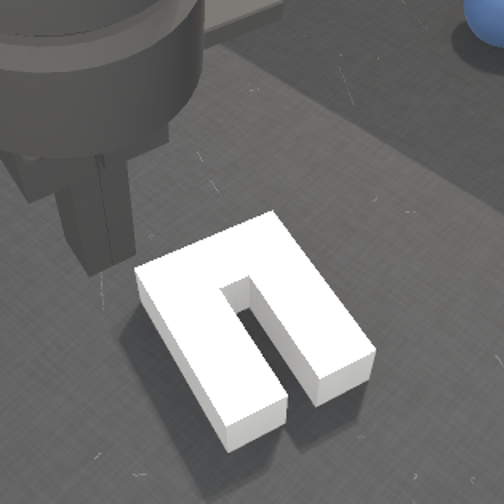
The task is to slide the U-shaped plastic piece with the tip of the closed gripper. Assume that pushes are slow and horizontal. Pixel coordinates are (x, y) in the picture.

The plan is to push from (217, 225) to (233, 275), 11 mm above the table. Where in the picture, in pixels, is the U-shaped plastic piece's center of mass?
(249, 320)

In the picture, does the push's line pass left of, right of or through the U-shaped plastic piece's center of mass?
Through it

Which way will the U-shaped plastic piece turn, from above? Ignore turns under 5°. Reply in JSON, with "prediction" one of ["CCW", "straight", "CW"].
{"prediction": "straight"}
